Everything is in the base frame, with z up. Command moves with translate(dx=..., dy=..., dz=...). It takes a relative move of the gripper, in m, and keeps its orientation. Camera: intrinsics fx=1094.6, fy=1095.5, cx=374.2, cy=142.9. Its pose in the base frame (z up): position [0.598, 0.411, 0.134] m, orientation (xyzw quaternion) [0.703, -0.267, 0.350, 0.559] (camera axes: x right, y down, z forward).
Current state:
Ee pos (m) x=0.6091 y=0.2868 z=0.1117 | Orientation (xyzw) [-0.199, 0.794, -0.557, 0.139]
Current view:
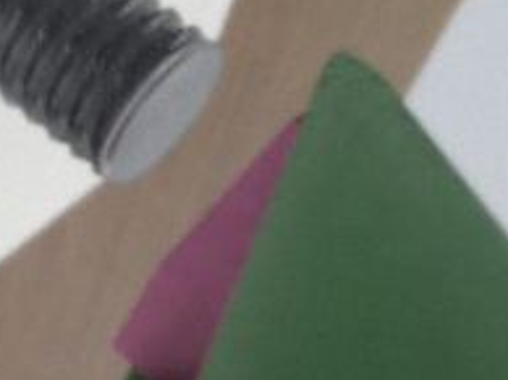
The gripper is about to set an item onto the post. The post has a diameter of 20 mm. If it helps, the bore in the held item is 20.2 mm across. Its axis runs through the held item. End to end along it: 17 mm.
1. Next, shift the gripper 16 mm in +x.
translate(dx=0.0160, dy=0.0000, dz=0.0000)
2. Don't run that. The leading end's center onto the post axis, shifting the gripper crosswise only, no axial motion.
translate(dx=0.0040, dy=0.0004, dz=0.0000)
